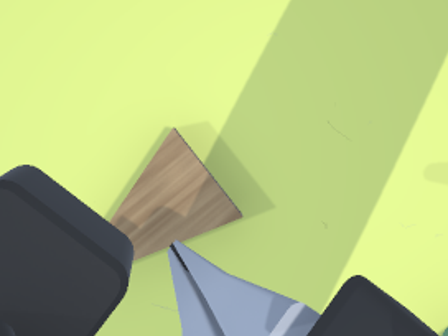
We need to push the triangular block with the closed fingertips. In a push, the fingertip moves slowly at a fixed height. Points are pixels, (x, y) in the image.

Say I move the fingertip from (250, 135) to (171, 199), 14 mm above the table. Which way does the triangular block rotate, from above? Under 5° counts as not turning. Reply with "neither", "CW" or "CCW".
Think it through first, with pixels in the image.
In the image, it goes mostly left.
The center of mass is at (161, 208).
The push's line passes through the center of mass.
Pushing left, through the center of mass, slides it with almost no turn.
Answer: neither
